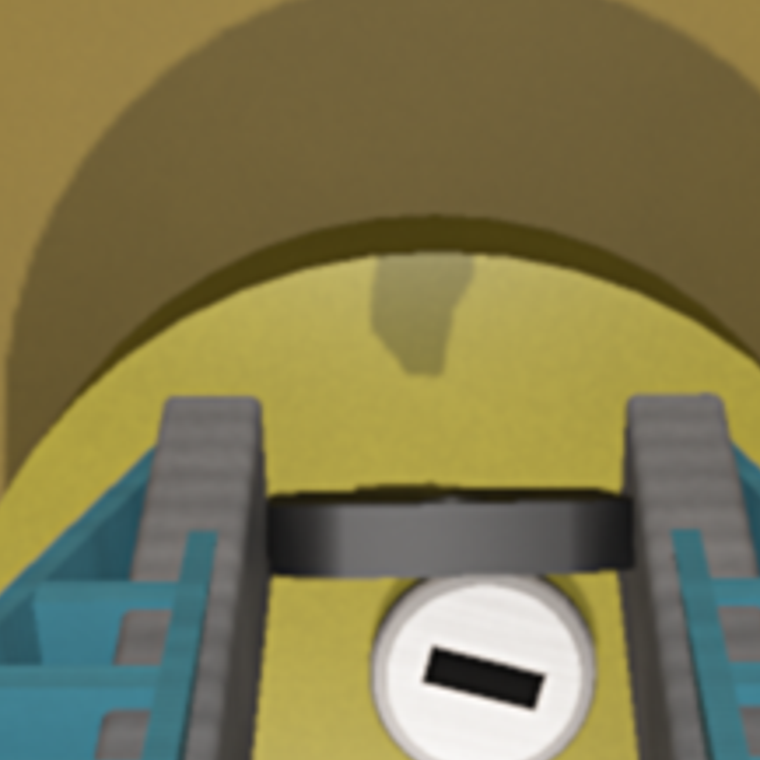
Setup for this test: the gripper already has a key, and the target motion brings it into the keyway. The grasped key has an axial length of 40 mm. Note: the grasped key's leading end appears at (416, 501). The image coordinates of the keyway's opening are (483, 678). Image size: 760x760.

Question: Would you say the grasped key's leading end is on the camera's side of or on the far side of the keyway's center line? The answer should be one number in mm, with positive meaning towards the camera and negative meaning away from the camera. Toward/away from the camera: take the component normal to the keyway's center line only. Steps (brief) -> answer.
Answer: Leading end at (416, 501), keyway at (483, 678)
Gap along the axis ≈ 7.0 mm
Pushed straight in, it lands at (415, 476)
Its miss has a component of 206.1 px towards the camera
Scale that way ≈ 12.71 px/mm
Offset = 206.1 / 12.71 = 16.2 mm
Answer: +16.2
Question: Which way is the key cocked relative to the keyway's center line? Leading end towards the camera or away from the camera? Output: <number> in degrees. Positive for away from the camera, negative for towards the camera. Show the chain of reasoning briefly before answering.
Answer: Leading end at (416, 501)
30 mm back along its center line: (444, 528)
If it were straight, that would be at (419, 642)
The difference has a component of 107.8 px towards the camera
At about 16.94 px/mm, that's 107.8 / 16.94 = 6.4 mm
Its rear end leans asin(6.4 / 30) = 12° that way, so its leading end points away from the camera
Answer: +12
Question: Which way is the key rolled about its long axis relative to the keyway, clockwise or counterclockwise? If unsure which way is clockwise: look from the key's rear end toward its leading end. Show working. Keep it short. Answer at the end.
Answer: Across its leading end, its midline runs from (416, 482) to (416, 520)
Matched to the keyway, that would run from (421, 483) to (411, 520)
So it's rolled about 16° counterclockwise
Answer: Counterclockwise
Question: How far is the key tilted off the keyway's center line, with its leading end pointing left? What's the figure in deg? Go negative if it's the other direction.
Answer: +4
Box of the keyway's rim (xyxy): [419, 643, 548, 712]
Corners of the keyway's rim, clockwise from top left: (431, 643), (548, 672), (536, 712), (419, 683)
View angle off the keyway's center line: 20°
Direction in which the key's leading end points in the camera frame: [-0.08, -0.01, 1.00]
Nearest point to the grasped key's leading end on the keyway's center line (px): (487, 711)
